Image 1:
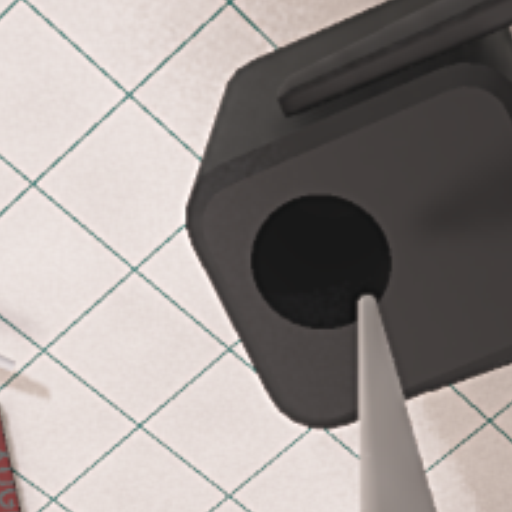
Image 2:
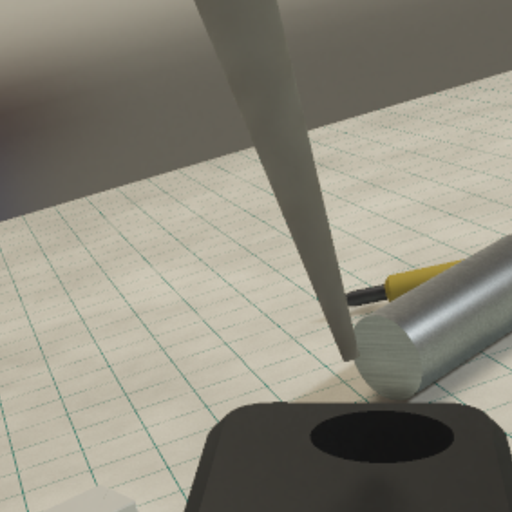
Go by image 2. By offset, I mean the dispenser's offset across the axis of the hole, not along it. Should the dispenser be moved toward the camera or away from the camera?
away from the camera

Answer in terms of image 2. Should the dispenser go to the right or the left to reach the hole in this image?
The right

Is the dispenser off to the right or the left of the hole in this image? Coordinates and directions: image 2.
The left

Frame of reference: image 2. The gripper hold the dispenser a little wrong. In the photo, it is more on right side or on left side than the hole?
Left side

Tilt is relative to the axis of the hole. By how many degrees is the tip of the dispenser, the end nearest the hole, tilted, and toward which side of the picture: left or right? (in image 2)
17° to the right

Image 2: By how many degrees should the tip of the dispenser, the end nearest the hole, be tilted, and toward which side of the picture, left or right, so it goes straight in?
17° to the left

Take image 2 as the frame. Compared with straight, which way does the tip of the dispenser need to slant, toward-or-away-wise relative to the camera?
Away from the camera

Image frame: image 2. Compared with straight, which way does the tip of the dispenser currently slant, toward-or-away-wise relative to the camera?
Toward the camera

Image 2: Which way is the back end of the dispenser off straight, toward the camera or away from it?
Away from the camera, by 2°.
